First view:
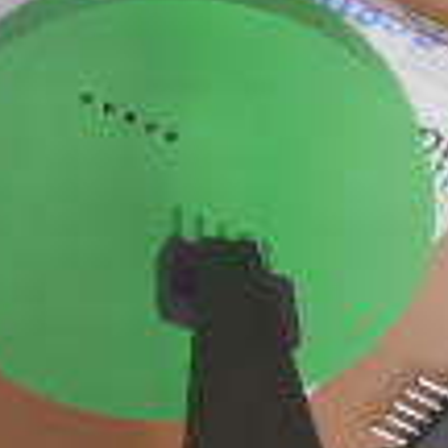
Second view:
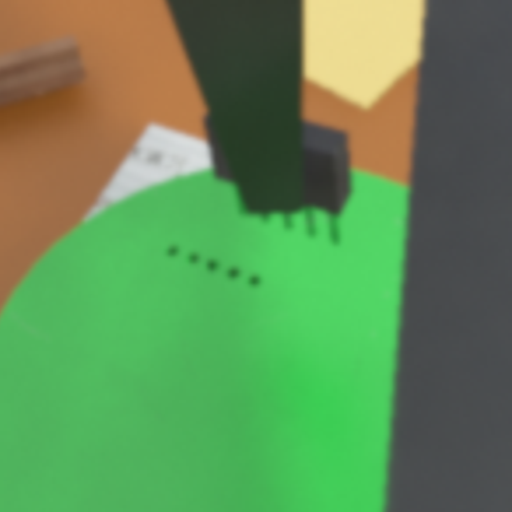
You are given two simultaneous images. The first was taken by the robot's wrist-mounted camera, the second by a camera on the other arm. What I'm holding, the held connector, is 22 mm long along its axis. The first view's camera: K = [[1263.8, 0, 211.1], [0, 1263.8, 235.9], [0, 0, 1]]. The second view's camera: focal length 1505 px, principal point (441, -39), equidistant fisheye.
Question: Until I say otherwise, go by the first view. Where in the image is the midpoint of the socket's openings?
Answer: (129, 118)

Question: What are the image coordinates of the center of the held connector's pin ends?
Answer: (221, 226)

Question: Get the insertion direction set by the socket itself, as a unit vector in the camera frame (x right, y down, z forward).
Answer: [-0.04, -0.62, 0.79]

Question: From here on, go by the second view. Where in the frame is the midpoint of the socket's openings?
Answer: (212, 265)

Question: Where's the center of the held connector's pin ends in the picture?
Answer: (289, 226)

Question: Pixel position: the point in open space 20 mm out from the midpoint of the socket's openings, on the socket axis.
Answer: (194, 182)

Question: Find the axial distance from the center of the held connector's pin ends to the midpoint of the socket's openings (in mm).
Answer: 17.4 mm

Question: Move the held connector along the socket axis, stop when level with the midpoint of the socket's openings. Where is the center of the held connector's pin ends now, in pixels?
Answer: (299, 296)

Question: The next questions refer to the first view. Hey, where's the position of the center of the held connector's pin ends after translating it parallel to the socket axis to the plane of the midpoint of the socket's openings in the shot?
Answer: (216, 156)

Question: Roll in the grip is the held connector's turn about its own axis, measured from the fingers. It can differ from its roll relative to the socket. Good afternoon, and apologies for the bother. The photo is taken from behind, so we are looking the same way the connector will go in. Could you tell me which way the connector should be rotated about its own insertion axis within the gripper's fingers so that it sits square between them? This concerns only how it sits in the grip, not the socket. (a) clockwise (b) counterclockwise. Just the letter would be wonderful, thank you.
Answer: b

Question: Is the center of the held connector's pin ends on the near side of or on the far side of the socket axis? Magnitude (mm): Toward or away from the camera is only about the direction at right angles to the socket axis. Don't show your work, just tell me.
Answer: Far side, 7.3 mm

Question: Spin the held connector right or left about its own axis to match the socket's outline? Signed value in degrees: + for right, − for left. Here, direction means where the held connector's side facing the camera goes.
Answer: 2

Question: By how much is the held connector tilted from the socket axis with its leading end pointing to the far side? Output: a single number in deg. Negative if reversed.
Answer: 0

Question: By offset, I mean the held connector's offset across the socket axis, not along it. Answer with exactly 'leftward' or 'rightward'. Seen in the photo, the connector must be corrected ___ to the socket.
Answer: leftward

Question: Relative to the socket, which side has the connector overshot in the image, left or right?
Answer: Right

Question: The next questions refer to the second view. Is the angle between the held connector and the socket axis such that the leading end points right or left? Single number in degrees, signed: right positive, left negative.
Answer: 0
